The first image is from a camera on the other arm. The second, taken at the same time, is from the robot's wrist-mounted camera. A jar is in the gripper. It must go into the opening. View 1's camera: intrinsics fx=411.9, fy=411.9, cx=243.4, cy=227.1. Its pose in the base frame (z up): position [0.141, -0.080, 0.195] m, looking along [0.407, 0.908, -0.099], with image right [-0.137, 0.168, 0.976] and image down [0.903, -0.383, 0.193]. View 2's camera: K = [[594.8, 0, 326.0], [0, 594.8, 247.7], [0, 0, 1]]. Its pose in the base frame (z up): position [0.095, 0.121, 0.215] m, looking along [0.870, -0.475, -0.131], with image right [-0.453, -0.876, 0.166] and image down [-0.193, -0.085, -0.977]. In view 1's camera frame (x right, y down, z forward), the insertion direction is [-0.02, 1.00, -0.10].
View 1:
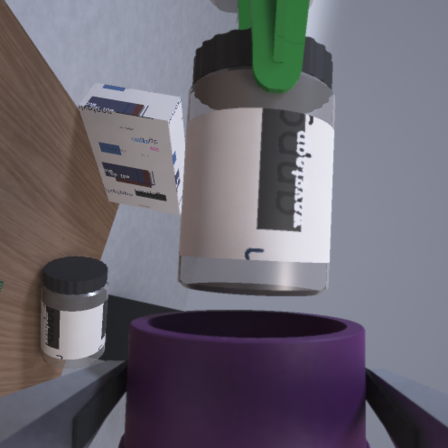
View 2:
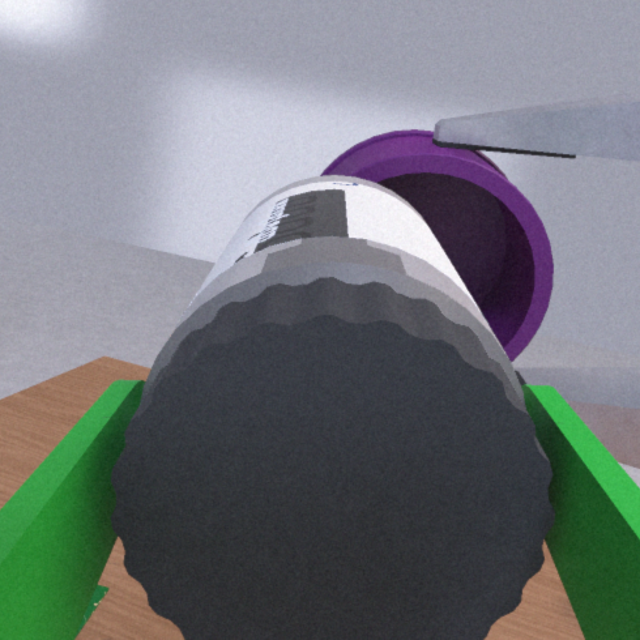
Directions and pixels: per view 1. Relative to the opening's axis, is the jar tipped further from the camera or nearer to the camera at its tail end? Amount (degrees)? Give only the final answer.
2° nearer
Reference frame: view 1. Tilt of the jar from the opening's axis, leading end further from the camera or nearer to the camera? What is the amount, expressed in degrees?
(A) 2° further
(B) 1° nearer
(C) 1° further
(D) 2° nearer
A
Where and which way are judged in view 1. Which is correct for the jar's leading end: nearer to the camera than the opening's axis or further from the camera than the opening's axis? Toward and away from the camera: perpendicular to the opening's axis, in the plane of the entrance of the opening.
Further
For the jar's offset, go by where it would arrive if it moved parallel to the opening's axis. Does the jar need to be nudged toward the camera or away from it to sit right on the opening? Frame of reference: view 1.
Toward it
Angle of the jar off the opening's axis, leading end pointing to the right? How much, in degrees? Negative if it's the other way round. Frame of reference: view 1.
-2
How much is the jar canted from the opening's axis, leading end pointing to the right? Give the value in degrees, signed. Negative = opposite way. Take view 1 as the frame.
-2
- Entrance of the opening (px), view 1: [246, 321]
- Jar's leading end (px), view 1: [252, 288]
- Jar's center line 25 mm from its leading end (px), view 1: [255, 219]
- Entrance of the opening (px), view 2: [420, 283]
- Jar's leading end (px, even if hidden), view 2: [333, 281]
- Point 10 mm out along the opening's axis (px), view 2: [424, 298]
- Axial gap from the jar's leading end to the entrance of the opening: 0.0089 m
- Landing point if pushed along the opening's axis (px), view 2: [335, 269]
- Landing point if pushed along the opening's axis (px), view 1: [251, 313]
